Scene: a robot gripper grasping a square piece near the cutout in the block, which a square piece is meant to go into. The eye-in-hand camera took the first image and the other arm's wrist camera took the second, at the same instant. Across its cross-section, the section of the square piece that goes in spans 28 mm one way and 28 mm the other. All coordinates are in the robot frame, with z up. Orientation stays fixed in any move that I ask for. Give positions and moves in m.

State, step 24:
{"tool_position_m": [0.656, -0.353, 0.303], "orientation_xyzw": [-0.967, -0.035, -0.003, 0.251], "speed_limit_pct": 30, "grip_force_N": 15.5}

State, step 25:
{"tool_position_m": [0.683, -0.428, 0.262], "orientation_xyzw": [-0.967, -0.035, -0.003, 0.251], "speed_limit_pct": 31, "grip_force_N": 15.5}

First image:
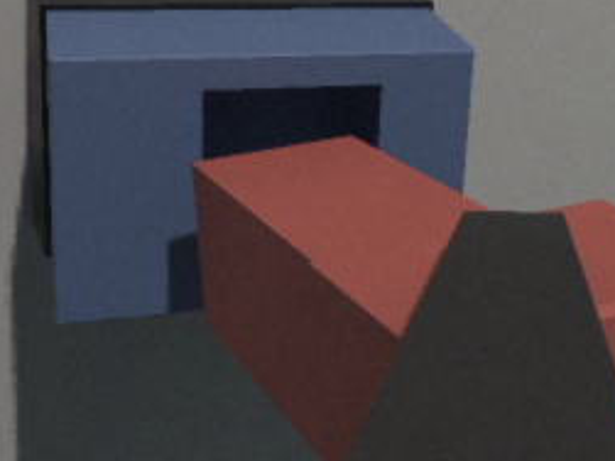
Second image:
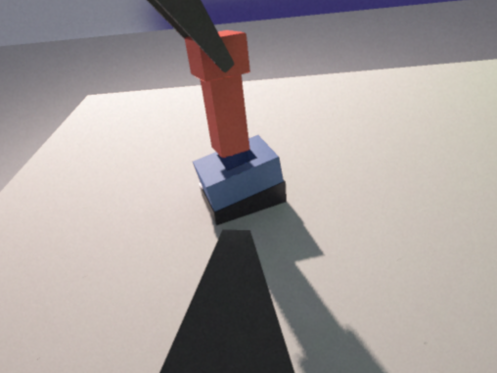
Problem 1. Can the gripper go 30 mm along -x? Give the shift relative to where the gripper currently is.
[-0.030, 0.000, 0.000]
